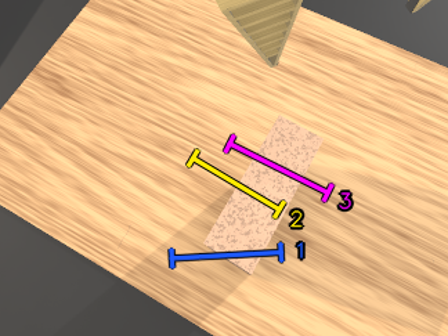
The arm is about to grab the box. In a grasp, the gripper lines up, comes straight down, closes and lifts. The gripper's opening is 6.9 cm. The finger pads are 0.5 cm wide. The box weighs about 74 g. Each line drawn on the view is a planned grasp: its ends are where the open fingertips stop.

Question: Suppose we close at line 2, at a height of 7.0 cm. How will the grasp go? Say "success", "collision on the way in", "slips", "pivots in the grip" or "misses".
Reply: collision on the way in
